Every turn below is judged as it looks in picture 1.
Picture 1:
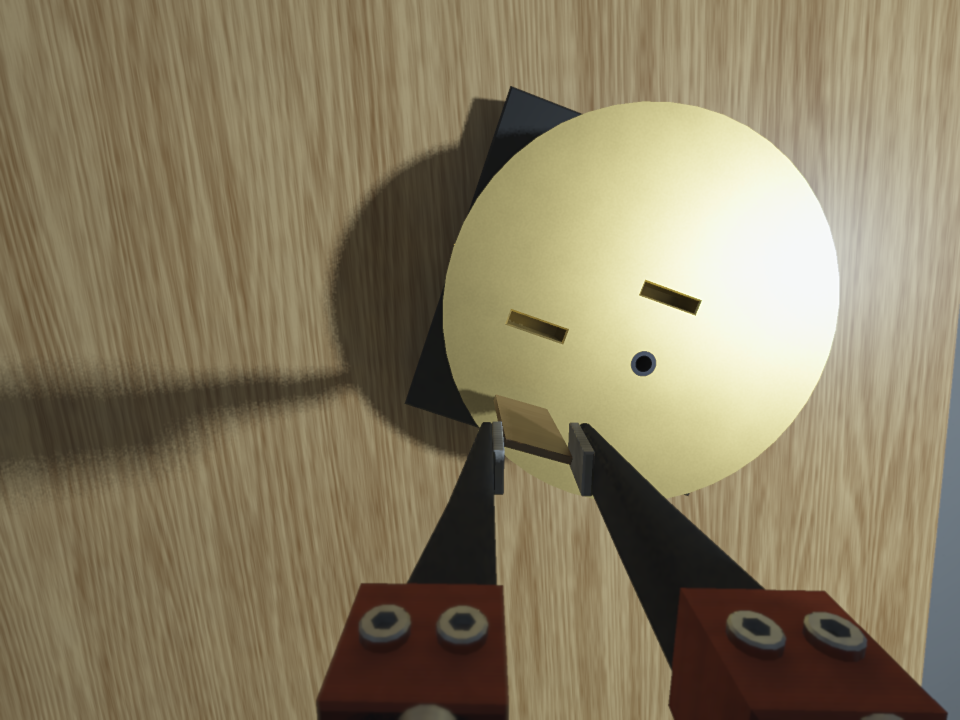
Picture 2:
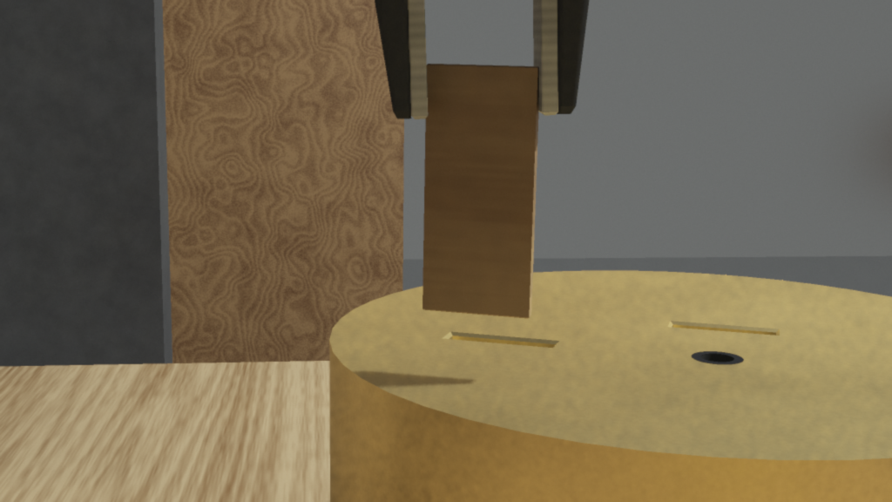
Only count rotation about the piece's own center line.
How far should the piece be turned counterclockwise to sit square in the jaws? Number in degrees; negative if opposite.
16
